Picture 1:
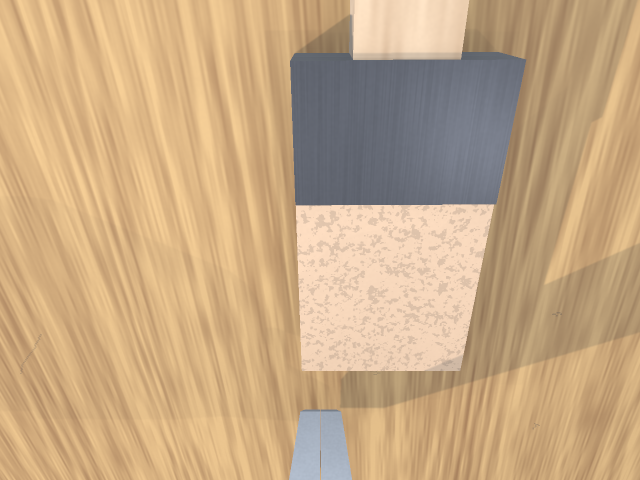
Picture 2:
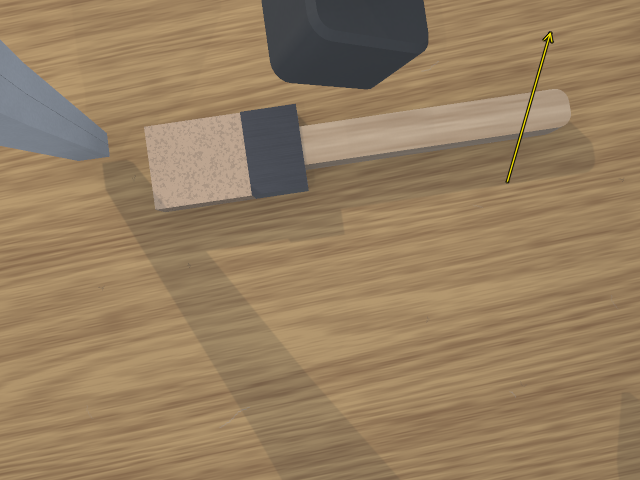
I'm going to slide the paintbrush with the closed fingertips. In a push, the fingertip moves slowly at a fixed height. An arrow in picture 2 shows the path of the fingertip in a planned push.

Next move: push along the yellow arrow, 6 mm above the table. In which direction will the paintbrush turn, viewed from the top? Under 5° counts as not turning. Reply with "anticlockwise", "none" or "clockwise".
anticlockwise
